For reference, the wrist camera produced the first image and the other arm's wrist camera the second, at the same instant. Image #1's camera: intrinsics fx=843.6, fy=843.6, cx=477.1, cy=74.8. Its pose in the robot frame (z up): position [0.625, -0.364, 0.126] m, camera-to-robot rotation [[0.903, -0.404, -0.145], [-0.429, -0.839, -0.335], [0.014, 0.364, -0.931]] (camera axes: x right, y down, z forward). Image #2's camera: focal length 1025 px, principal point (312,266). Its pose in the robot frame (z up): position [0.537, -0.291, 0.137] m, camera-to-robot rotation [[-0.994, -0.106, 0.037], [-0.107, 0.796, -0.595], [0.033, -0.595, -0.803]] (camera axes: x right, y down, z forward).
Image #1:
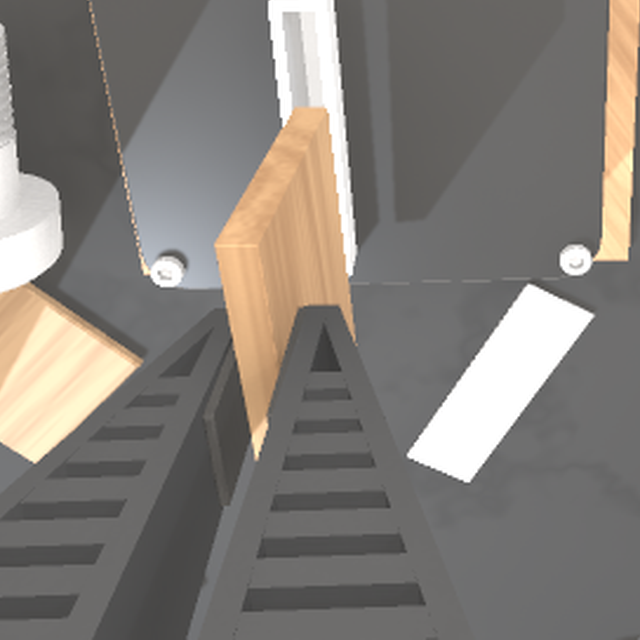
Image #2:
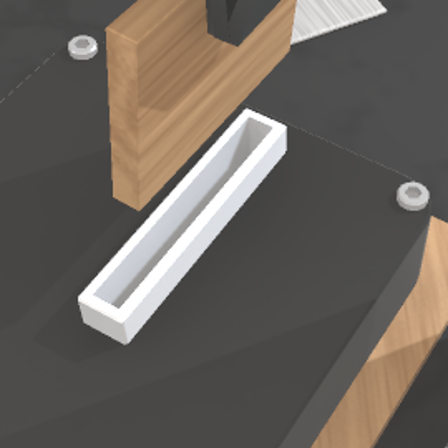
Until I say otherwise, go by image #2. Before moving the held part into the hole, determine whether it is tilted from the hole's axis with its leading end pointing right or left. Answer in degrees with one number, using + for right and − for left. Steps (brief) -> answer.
Leading end at (207,119)
10 mm back along its center line: (210,80)
If it were straight, that would be at (205,80)
The difference has a component of 5.0 px right
At about 5.47 px/mm, that's 5.0 / 5.47 = 0.9 mm
Its back end leans asin(0.9 / 10) = 5° that way, so its leading end points left
So: -5
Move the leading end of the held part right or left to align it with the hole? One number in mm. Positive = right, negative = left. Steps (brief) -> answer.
Leading end at (207,119), hole at (188,205)
Gap along the axis ≈ 10.7 mm
Pushed straight in, it lands at (210,157)
Its miss has a component of 25.3 px right
Scale that way ≈ 5.13 px/mm
Offset = 25.3 / 5.13 = 4.9 mm
So: -4.9
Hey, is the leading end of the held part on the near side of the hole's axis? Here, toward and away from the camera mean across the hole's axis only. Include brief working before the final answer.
Image #2: leading end at (207,119), hole at (188,205)
Image #1: leading end at (328,237), hole at (312,148)
Let g be the gap along the axis, d the offset away from image #2's camera, and s the offset to the right in image #2
s ≈ 4.9 mm
In image #2 it looks 16.1 mm out along the axis: 0.64 g + 0.76 d - 0.01 s = 16.1
In image #1 it looks 8.2 mm across the axis (right is positive): 0.88 d - 0.48 s = 8.2
Solving: g = 11.0 mm, d = 12.0 mm
So: no
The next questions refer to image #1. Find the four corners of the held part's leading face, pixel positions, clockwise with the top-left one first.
(295,106), (328,106), (357,352), (328,351)
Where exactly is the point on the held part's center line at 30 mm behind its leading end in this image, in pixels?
(282,357)
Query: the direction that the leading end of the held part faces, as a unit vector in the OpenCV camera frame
[0.06, -0.41, 0.91]
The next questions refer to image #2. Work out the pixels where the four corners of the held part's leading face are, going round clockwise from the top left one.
(266,40), (289,51), (139,212), (113,197)
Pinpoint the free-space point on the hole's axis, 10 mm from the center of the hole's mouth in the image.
(185,170)
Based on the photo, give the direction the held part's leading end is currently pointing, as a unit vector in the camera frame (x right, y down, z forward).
[-0.13, 0.59, 0.80]
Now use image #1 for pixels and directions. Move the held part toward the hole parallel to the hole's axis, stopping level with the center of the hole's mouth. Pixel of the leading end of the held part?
(336,207)
